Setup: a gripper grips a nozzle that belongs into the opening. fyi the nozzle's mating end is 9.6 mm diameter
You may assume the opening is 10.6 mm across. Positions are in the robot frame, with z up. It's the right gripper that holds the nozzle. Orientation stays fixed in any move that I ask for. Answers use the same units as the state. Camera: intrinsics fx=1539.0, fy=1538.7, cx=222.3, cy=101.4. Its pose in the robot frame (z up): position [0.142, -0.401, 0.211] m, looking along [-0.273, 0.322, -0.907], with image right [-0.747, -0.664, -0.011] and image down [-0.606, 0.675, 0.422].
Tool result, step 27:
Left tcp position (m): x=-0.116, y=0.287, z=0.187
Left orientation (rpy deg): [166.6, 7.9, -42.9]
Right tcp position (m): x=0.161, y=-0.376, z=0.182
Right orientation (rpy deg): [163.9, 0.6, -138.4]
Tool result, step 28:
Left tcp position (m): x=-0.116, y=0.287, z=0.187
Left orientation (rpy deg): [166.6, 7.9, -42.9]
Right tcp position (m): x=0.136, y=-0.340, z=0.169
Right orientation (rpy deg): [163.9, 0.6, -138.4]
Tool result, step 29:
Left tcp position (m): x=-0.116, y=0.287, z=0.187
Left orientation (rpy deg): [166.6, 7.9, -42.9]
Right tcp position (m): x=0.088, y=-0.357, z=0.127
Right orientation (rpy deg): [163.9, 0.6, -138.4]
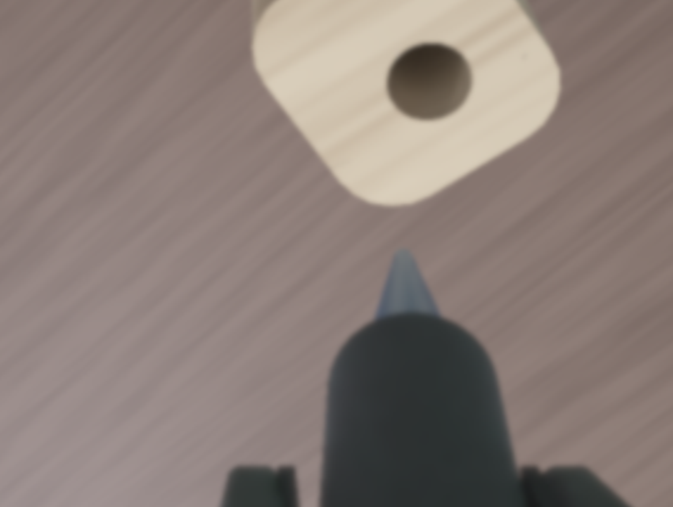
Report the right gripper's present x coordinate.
0.088
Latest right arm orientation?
[163.9, 0.6, -138.4]
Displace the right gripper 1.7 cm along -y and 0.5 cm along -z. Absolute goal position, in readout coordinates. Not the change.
x=0.088, y=-0.374, z=0.122
